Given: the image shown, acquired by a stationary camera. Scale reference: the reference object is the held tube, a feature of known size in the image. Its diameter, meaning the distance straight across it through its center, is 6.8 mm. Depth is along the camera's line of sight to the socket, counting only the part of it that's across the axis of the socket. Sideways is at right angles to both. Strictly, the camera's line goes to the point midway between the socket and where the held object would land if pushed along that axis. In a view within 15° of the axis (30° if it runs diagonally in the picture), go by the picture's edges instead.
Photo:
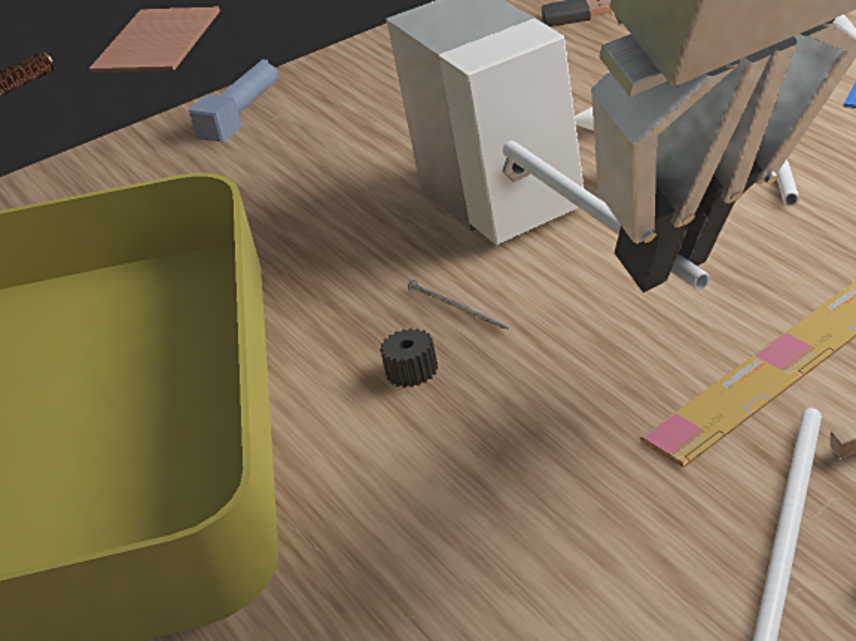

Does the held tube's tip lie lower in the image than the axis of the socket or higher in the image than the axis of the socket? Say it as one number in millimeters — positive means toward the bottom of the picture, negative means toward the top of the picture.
-3.0
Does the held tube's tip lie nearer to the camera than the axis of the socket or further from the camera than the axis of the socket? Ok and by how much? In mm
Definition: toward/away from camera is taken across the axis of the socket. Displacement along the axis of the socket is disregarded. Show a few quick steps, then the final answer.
Leading end at (509, 148), socket at (520, 165)
Gap along the axis ≈ 7.5 mm
Pushed straight in, it lands at (500, 141)
Its miss has a component of 30.2 px nearer to the camera
Scale that way ≈ 1.93 px/mm
Offset = 30.2 / 1.93 = 15.6 mm
=> nearer, 15.6 mm
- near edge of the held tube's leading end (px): (504, 144)
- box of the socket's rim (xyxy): [512, 157, 527, 174]
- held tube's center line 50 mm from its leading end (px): (581, 198)
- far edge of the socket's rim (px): (525, 169)
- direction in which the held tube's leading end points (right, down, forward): [-0.59, -0.41, 0.69]
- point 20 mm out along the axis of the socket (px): (546, 185)
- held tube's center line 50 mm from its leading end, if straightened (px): (579, 199)
